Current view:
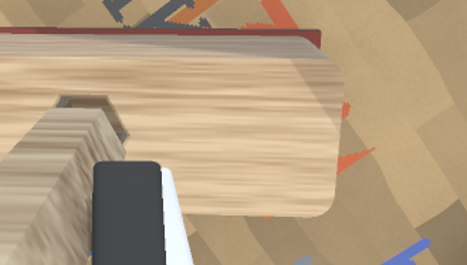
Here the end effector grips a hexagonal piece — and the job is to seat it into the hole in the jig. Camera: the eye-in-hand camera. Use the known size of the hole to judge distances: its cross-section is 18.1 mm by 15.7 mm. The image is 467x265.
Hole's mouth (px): [83, 135]
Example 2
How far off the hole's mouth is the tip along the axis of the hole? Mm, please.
Unclear from nearly end-on: roughly 19 to 38 mm. A look from the side would help.
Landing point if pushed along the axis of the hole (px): [94, 122]
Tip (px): [76, 151]
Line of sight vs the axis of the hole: 13°
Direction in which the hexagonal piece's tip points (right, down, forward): [0.09, -0.34, 0.94]
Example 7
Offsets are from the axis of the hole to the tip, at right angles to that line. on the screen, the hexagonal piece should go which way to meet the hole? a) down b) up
a
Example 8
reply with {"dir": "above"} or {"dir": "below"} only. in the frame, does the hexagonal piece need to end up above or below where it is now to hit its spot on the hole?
{"dir": "below"}
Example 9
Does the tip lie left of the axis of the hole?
No
